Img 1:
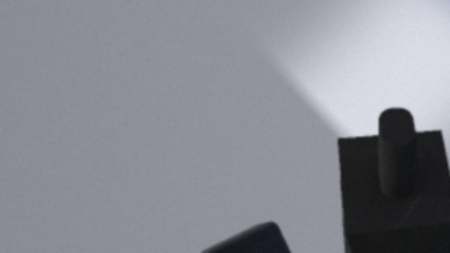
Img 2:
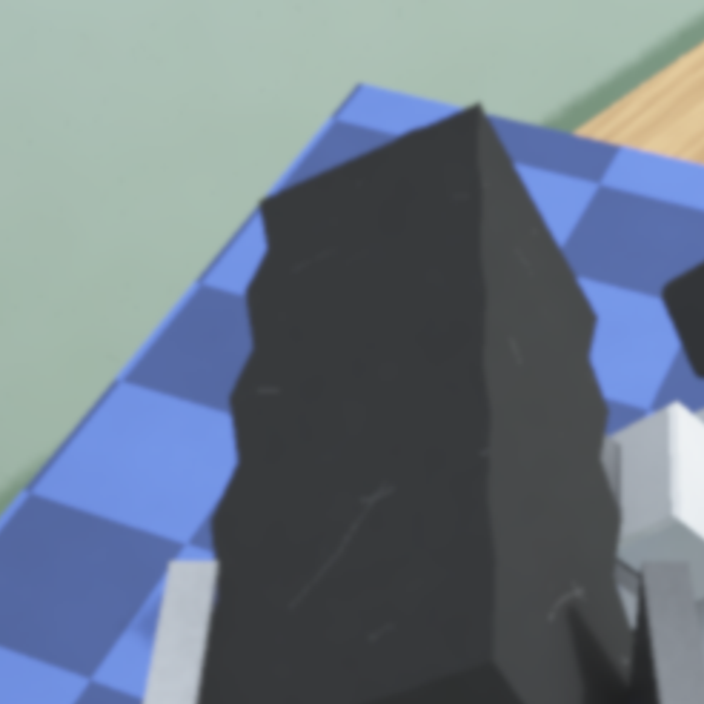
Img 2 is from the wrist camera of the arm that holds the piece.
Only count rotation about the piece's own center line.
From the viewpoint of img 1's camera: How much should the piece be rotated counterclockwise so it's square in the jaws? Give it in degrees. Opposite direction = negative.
27

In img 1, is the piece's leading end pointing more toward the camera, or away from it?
toward

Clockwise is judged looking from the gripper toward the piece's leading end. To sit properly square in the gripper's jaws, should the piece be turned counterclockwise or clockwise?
clockwise

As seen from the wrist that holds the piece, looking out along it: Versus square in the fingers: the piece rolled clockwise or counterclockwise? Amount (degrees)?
counterclockwise, 27°
